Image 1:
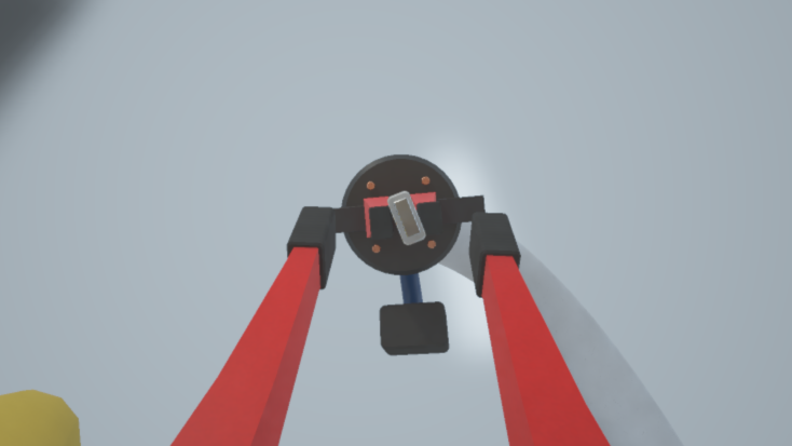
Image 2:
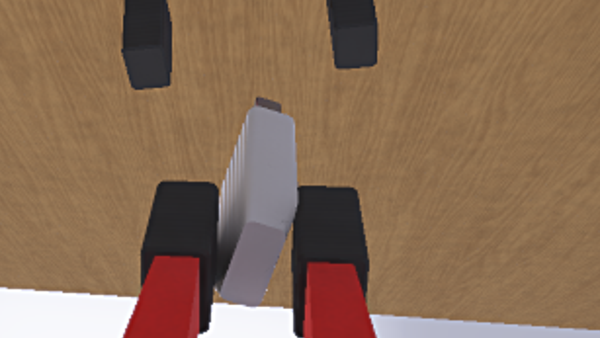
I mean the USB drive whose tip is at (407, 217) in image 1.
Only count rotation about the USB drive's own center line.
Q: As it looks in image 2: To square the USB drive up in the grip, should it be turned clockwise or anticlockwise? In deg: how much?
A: anticlockwise, 17°
